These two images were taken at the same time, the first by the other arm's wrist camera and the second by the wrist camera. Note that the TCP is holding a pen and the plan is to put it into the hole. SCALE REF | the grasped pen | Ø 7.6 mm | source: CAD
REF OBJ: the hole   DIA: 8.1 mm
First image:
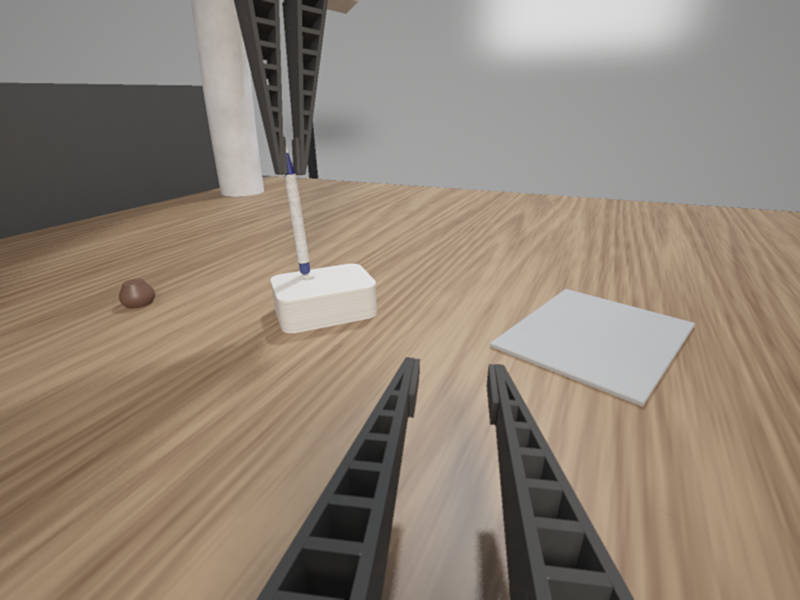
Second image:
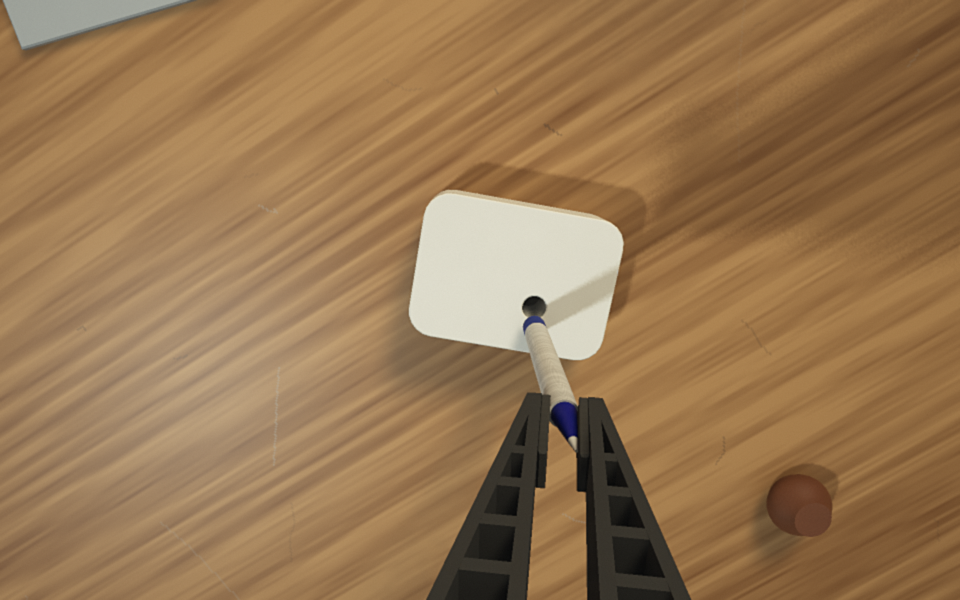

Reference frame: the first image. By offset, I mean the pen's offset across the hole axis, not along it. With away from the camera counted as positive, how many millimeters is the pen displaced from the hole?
5.5 mm
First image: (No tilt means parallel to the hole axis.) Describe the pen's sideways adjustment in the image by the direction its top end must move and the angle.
Right, 2°
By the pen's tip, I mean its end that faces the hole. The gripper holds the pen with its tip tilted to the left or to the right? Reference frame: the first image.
The tip is tilted to the right.
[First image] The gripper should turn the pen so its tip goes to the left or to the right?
So the tip goes to the left.
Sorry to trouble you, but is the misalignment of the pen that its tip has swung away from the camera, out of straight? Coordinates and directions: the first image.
No
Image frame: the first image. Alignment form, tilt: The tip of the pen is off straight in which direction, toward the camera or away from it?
The tip is off straight by 3° toward the camera.
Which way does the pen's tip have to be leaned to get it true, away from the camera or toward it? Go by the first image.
Away
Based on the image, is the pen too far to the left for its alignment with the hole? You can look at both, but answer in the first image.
Yes
